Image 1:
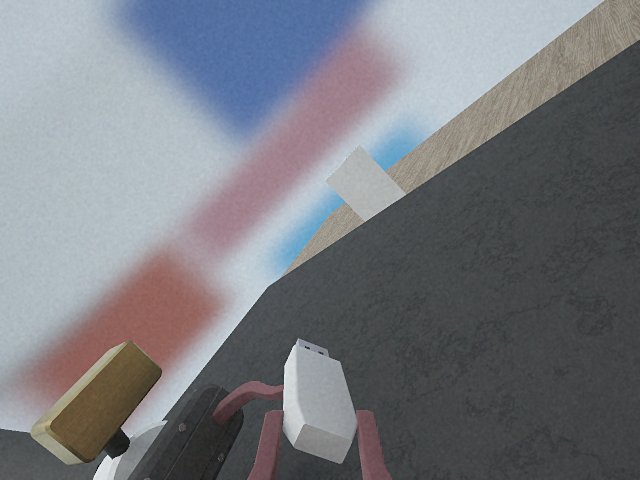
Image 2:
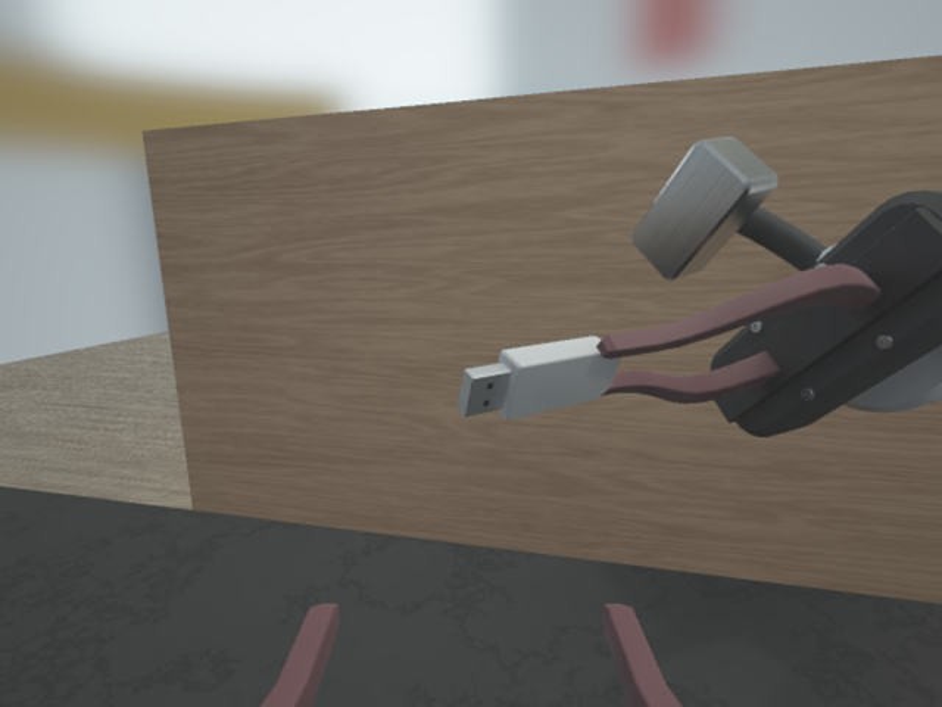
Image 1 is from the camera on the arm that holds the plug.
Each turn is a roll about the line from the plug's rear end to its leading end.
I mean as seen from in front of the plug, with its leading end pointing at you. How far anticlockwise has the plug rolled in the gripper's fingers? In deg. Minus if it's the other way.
+24
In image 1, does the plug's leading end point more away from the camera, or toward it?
Away
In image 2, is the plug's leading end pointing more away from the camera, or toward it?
Toward
